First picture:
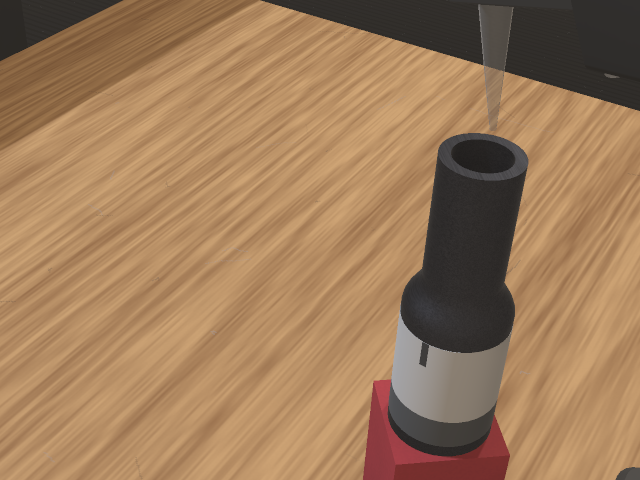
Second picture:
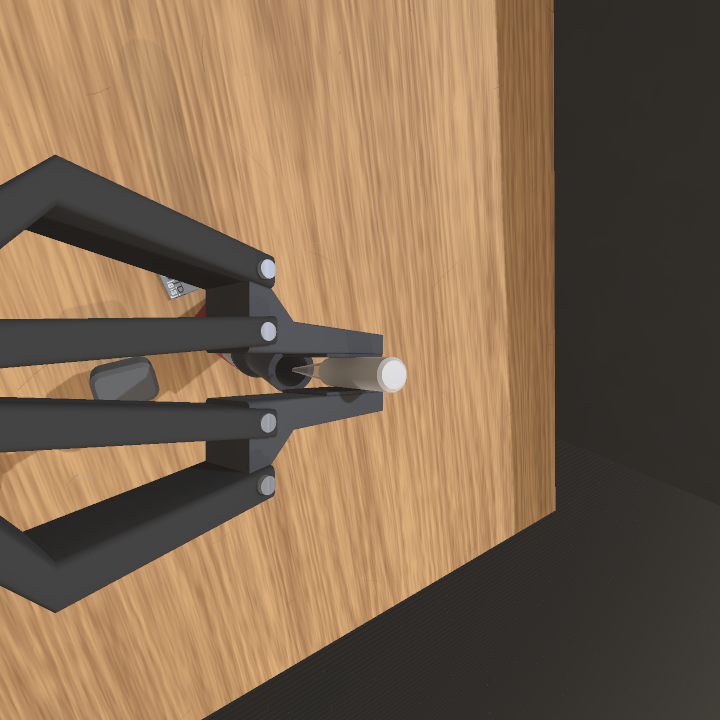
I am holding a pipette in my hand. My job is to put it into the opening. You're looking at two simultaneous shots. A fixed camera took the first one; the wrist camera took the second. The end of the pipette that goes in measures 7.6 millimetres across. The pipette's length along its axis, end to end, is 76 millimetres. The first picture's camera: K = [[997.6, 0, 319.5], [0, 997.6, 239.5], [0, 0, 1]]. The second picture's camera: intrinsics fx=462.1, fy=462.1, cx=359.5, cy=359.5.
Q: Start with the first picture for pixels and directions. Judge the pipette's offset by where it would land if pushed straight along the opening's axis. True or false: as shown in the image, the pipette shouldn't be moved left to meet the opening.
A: False
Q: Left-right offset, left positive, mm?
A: -1.2 mm
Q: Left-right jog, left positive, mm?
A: 1.2 mm
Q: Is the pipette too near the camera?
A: Yes
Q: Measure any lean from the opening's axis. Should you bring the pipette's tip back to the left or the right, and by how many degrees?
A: The left, 6°
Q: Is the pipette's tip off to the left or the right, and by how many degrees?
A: The right, 6°
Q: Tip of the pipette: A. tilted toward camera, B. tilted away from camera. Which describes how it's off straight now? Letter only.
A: B
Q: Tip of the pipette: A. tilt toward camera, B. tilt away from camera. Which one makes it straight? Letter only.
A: A
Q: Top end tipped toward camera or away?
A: toward
